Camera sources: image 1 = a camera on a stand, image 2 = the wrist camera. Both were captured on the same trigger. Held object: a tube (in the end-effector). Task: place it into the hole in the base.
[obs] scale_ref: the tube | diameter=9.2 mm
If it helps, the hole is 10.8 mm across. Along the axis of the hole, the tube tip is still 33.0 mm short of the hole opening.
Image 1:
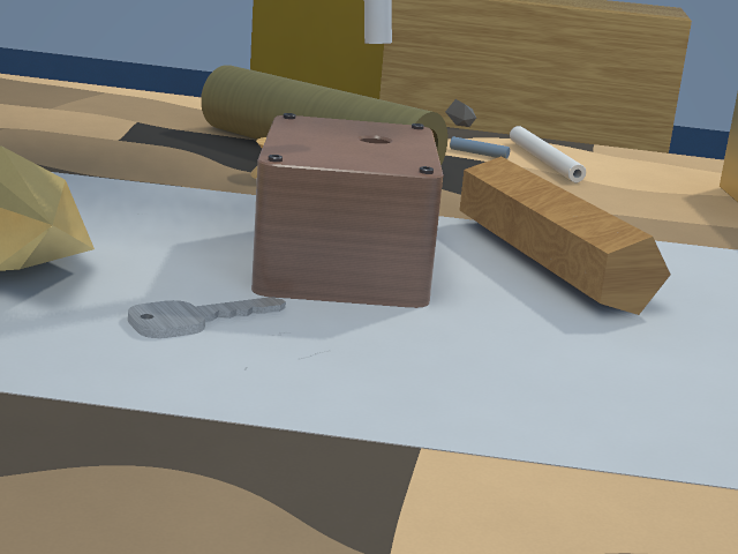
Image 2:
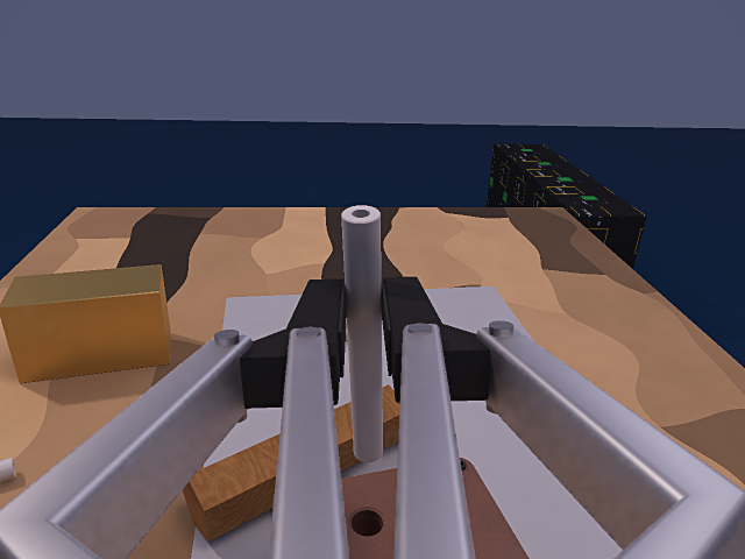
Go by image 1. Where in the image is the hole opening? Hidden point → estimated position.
[375, 139]
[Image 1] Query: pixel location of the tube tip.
[378, 42]
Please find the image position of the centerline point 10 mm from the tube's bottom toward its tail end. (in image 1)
[377, 12]
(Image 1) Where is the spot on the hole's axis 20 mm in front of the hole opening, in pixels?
[379, 82]
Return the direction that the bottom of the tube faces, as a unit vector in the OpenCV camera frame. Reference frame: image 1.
[0.01, 0.96, 0.26]
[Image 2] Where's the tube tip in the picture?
[368, 450]
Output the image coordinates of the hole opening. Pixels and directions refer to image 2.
[367, 521]
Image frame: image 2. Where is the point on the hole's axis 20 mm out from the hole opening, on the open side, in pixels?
[369, 477]
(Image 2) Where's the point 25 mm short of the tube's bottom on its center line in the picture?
[366, 391]
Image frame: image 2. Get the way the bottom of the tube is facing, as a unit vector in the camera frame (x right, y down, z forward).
[0.02, 0.84, 0.55]
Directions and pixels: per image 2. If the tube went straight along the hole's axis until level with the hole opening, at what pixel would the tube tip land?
[365, 525]
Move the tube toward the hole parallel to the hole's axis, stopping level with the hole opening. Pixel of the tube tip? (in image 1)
[370, 138]
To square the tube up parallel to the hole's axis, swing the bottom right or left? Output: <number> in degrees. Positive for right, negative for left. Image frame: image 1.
-6
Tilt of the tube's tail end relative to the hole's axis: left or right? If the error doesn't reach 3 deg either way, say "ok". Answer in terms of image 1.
Left
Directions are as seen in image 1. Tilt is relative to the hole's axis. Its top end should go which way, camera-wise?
Toward the camera.
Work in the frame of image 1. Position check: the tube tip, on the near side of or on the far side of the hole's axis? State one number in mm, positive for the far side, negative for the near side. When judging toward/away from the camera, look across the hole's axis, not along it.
1.1
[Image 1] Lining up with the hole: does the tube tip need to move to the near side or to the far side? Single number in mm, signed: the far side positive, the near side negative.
-1.1
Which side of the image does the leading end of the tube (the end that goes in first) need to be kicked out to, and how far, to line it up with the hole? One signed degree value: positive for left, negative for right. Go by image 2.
3°
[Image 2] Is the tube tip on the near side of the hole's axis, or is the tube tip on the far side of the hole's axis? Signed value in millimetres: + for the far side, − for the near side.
-1.9
